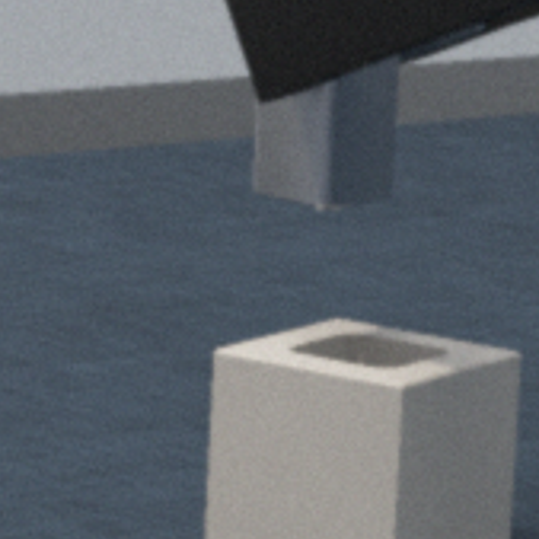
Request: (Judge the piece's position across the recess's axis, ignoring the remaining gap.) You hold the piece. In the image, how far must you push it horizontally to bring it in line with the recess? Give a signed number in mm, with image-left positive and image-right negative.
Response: -8 mm

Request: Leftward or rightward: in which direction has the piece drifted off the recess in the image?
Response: Leftward
